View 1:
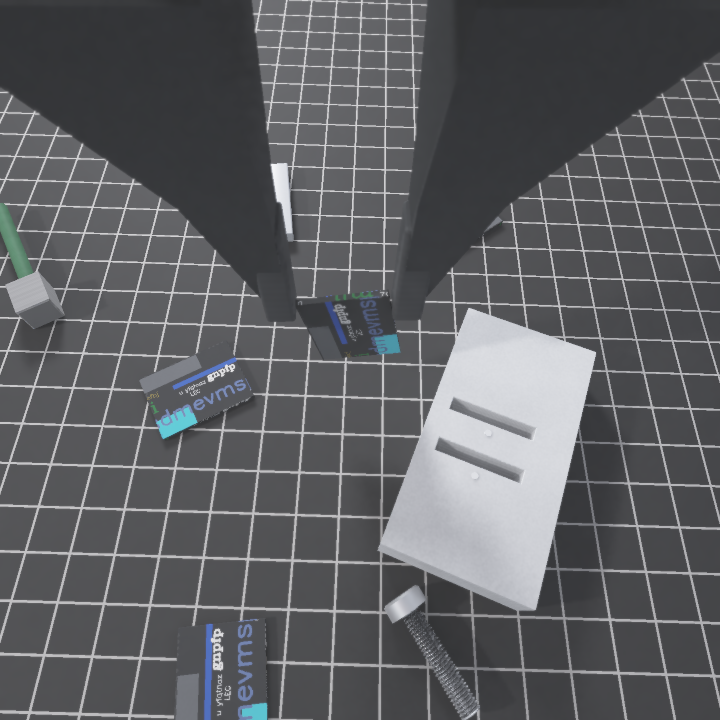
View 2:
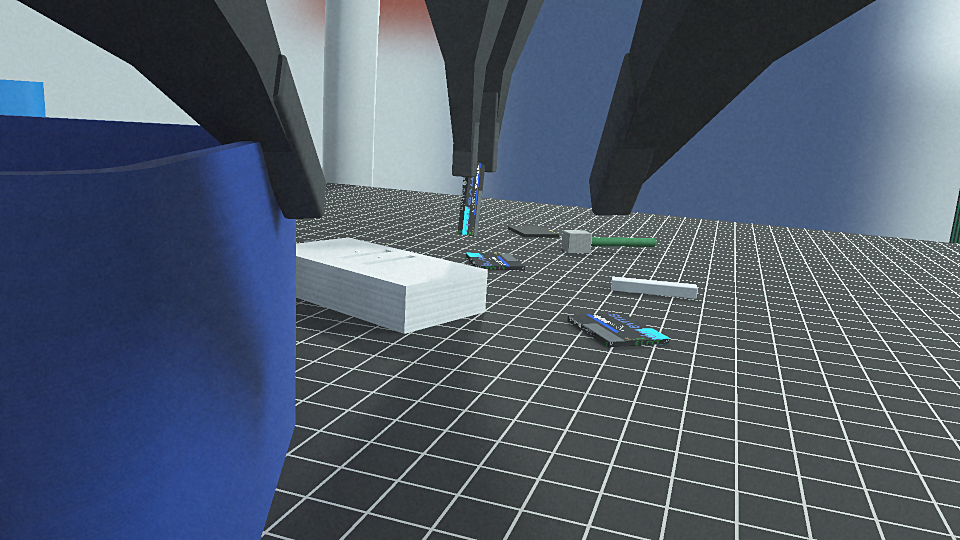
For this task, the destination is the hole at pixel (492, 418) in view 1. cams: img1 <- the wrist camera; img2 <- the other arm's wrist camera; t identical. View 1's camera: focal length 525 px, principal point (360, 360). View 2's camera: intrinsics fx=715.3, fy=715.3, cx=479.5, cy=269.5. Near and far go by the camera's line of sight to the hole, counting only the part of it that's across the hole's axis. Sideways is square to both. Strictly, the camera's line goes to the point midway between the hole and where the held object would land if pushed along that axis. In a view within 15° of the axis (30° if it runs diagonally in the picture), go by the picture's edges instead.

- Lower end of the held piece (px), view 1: (361, 353)
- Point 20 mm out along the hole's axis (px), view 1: (511, 393)
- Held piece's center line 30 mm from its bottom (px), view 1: (342, 301)
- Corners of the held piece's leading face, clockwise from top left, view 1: (323, 354), (400, 346), (400, 352), (323, 360)
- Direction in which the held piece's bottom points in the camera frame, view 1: [0.16, 0.43, 0.89]
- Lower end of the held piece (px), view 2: (467, 235)
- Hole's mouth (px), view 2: (389, 259)
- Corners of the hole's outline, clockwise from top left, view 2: (360, 262), (409, 255), (416, 256), (367, 264)
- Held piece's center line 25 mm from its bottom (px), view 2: (474, 177)
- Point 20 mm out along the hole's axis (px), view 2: (390, 208)
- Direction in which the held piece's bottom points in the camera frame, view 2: [-0.11, 0.99, 0.04]
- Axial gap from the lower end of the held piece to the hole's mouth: 5.9 mm
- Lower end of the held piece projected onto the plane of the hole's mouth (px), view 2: (467, 248)
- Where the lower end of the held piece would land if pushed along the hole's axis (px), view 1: (360, 361)
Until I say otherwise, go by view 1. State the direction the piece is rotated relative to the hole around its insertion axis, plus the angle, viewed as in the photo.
counterclockwise, 24°
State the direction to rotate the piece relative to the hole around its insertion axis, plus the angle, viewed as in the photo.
clockwise, 24°
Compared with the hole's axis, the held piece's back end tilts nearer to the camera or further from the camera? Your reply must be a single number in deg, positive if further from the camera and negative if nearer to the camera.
-4
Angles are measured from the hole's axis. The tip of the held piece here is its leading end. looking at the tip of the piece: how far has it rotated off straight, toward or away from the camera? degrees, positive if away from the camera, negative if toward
+4°
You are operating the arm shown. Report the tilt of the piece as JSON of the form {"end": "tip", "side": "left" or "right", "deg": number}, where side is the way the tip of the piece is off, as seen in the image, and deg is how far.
{"end": "tip", "side": "right", "deg": 10}
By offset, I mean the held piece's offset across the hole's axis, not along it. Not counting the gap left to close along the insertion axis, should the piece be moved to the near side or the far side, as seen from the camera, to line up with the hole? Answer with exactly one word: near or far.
near
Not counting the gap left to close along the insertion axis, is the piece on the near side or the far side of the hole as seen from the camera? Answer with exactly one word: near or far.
far
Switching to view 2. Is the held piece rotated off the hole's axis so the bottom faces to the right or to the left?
Left
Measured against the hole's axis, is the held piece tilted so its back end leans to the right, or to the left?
Right
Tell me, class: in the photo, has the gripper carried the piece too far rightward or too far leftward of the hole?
It has carried it too far rightward.
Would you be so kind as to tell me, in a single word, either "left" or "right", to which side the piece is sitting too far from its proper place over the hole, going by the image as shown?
right
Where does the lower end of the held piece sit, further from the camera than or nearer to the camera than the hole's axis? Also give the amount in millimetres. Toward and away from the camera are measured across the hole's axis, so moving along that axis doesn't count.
Further, 30.5 mm
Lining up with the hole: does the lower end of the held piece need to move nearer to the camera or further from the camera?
Nearer
